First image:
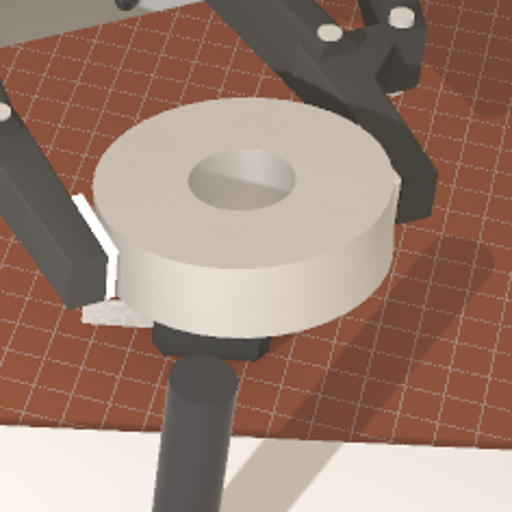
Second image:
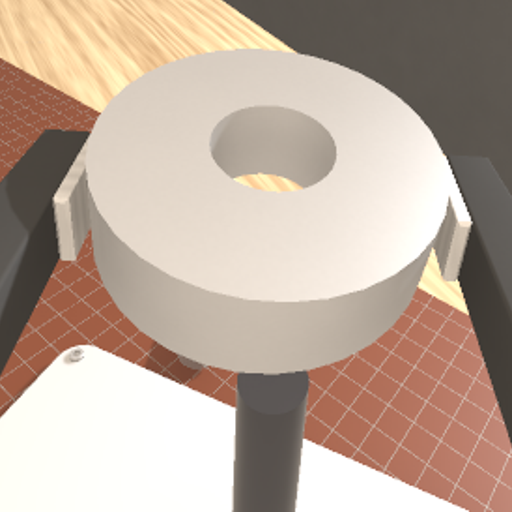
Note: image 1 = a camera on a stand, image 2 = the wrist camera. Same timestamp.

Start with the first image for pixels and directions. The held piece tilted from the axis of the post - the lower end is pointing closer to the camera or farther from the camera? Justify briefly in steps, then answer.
If it were straight, the held piece would be seen about 47° from end-on
It's seen about 53° from end-on
Its tail end leans 53 - 47 = 6° farther from the camera, so its lower end points closer to the camera
Answer: Closer
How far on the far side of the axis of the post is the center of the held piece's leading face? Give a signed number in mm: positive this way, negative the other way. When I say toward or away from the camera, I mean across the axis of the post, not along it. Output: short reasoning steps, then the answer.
The first image: lower end at [244, 248], post at [203, 379]
The second image: lower end at [263, 215], post at [273, 380]
Let g be the gap along the axis, d the offset away from the first image's camera, and s the offset to the right in the first image
s ≈ 4.0 mm
In the first image it looks 24.1 mm out along the axis: 0.7 g + 0.72 d = 24.1
In the second image it looks 23.2 mm out along the axis: 0.62 g - 0.69 d + 0.38 s = 23.2
Solving: g = 34.7 mm, d = -0.3 mm
Answer: -0.3
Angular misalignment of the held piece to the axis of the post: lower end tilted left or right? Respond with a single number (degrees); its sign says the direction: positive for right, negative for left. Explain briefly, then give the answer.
Lower end at [244, 248]
10 mm back along its center line: [242, 202]
If it were straight, that would be at [250, 206]
The difference has a component of 7.9 px left
At about 5.79 px/mm, that's 7.9 / 5.79 = 1.4 mm
Its tail end leans asin(1.4 / 10) = 8° that way, so its lower end points right
Answer: 8
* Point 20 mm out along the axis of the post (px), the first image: [213, 303]
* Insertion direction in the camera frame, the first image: [0.00, 0.75, 0.66]
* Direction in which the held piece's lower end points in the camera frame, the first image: [0.11, 0.82, 0.56]
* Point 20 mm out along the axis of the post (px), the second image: [279, 297]
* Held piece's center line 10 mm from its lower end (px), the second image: [270, 169]
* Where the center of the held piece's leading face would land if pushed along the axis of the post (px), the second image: [255, 368]
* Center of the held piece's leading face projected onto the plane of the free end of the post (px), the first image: [224, 383]
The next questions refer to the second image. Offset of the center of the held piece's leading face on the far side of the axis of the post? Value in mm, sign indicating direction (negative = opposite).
2.3
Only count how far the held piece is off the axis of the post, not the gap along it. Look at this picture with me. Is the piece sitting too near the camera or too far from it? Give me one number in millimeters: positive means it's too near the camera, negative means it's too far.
-2.3 mm
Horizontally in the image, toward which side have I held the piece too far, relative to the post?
The left.
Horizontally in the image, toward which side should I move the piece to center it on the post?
The right.
